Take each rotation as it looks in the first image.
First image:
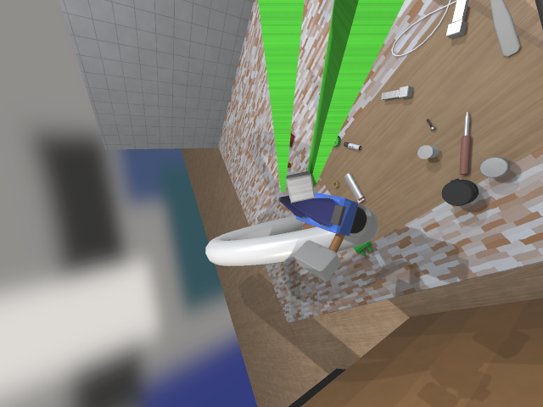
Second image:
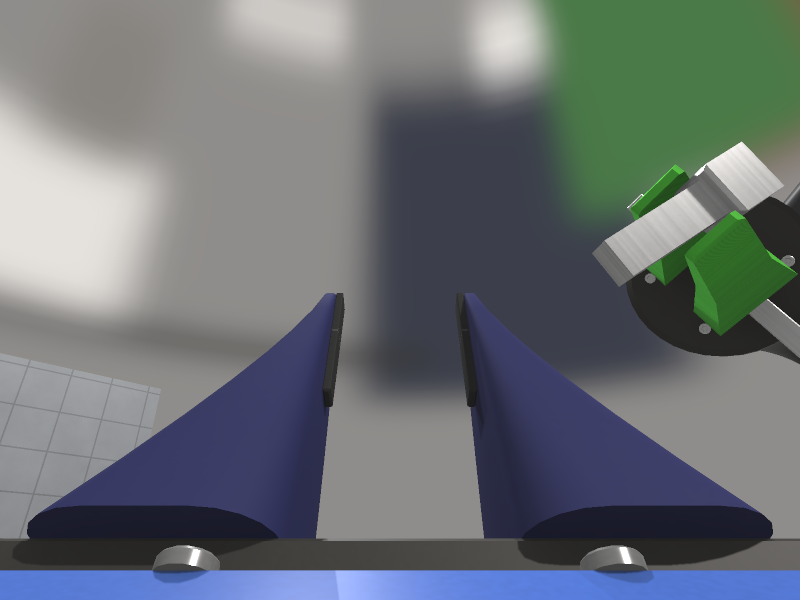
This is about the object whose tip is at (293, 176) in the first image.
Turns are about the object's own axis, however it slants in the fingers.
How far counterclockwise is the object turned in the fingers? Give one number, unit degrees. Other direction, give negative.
13

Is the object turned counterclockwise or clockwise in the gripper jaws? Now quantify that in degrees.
Counterclockwise, 13°
